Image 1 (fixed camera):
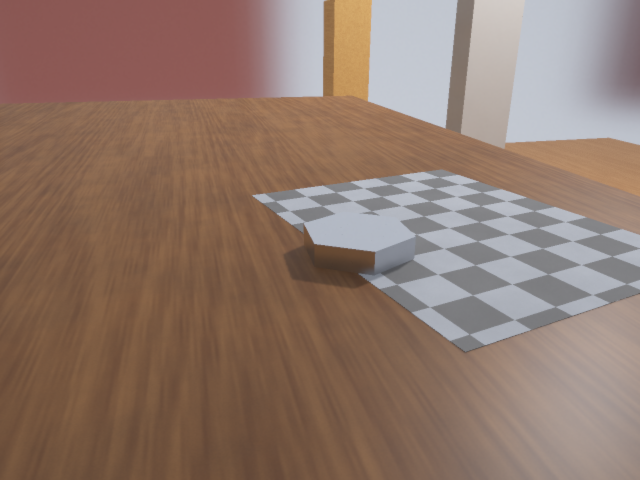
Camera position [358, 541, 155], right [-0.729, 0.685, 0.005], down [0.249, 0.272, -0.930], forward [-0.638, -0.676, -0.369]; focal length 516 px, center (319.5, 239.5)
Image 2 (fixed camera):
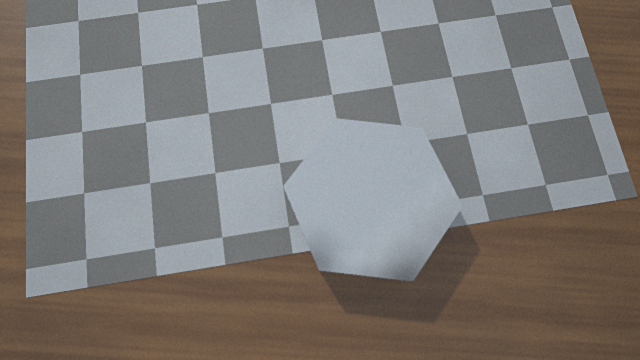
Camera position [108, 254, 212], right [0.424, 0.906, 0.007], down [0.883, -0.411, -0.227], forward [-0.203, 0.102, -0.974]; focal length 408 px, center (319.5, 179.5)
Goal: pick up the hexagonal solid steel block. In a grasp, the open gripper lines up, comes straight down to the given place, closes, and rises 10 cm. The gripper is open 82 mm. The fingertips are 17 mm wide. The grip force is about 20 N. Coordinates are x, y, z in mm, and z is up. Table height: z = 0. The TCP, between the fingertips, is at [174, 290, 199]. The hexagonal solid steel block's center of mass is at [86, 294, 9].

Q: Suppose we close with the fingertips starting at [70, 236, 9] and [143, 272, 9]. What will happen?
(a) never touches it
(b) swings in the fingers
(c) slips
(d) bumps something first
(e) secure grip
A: c
